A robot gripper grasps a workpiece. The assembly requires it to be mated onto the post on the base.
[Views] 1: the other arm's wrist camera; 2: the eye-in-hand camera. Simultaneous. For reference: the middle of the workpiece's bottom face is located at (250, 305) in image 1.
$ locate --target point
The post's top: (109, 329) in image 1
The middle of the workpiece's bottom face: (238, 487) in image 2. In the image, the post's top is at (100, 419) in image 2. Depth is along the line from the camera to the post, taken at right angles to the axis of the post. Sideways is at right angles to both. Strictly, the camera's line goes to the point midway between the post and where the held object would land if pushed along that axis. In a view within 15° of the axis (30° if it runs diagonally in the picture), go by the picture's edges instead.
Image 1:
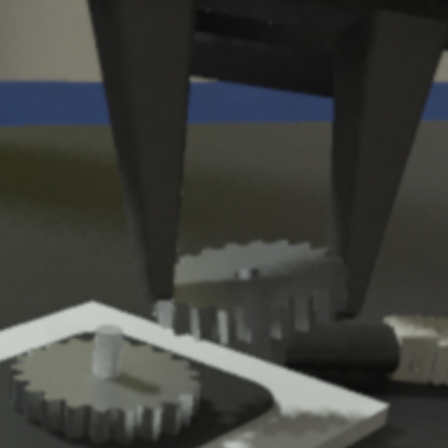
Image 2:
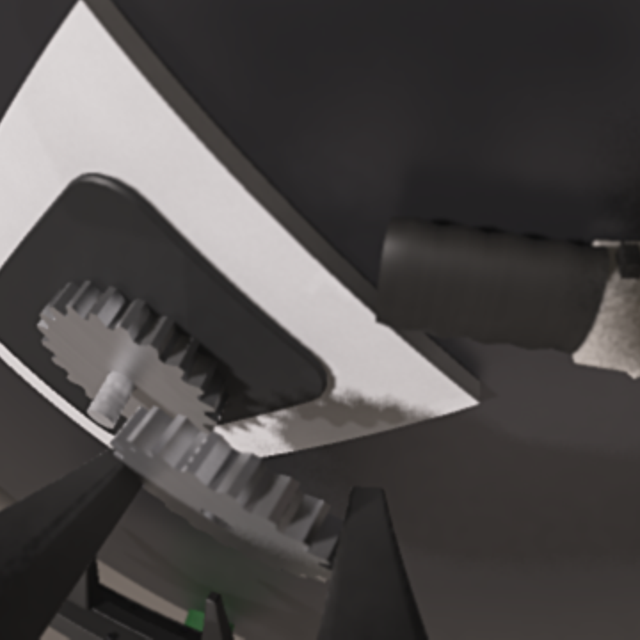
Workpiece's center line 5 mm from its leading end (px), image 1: (248, 283)
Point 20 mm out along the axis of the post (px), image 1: (117, 239)
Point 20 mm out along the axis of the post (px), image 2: (56, 500)
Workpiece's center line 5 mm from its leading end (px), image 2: (224, 509)
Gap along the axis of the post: 5.2 mm
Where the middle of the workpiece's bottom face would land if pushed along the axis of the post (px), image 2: (247, 462)
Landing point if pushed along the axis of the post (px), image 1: (246, 327)
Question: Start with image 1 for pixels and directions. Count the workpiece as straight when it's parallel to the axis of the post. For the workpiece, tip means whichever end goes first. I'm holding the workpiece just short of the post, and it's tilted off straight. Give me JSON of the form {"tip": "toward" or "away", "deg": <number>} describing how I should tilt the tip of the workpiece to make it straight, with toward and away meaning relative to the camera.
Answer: {"tip": "toward", "deg": 3}
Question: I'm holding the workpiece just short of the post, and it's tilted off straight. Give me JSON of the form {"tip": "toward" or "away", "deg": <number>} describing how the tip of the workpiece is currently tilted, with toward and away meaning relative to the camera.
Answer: {"tip": "away", "deg": 3}
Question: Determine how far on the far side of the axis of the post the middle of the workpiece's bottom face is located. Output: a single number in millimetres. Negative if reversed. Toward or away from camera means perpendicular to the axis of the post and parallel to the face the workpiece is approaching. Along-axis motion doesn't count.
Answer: 10.4
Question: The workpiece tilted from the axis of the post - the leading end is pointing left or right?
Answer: Right
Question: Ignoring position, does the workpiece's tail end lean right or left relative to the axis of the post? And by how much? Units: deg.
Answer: 11° left
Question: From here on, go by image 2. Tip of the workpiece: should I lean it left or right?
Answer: Left.
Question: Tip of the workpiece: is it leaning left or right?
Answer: Right.
